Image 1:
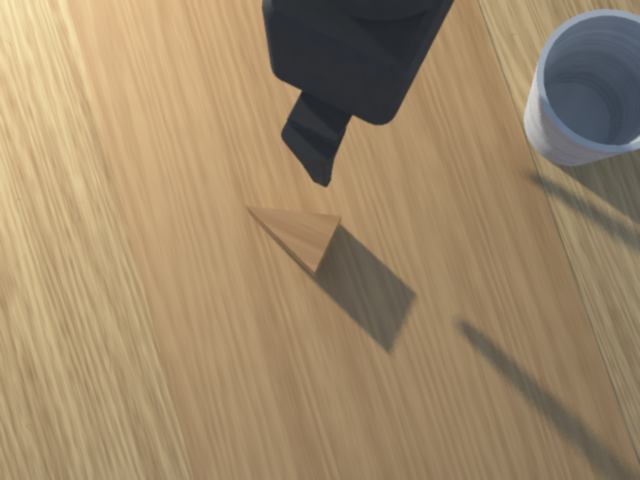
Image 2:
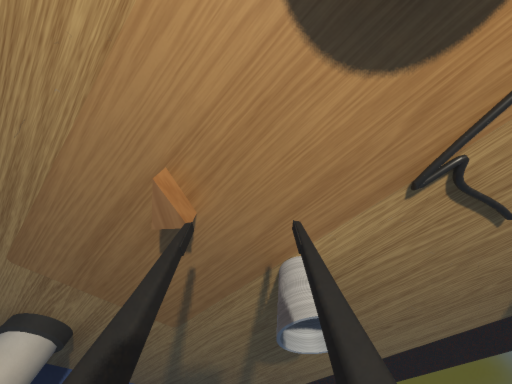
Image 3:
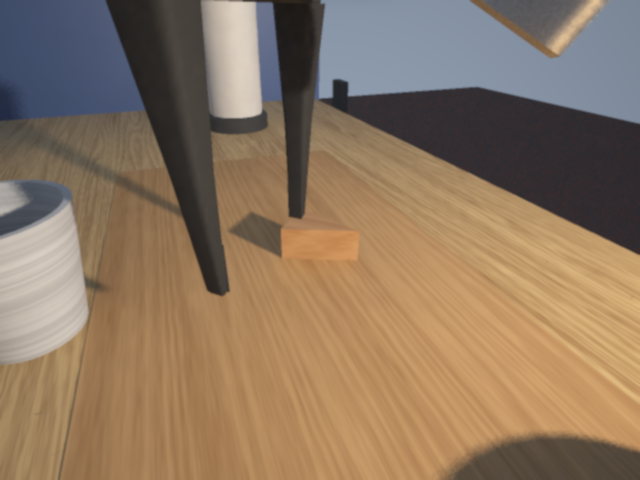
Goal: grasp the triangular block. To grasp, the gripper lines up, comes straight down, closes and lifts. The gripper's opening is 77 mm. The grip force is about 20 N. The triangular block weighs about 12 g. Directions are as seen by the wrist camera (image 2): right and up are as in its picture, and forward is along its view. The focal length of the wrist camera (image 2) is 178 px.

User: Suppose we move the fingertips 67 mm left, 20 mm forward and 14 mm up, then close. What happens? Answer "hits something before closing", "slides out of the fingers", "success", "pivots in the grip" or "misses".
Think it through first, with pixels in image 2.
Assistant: Open fingertips: [125, 206] and [212, 204]
Their height above the table: 16 mm
Way in: clear.
The fingers overlap it by 8 mm from their tips.
Width at the pads: 23 mm
Once gripped, the pads press on it about 20° from head-on.
Weight: about 12 g
Center of mass: [170, 206], 4 mm horizontally from the middle of where it's gripped
The pads can hold that.
Answer: success

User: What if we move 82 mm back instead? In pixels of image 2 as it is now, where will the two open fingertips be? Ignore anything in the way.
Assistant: [102, 276] and [345, 271]

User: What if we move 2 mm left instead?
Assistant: [190, 226] and [289, 224]

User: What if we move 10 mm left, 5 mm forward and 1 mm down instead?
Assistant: [182, 225] and [278, 224]

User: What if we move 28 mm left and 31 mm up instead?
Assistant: [157, 186] and [256, 184]

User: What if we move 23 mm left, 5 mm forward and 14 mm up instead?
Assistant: [166, 207] and [262, 205]
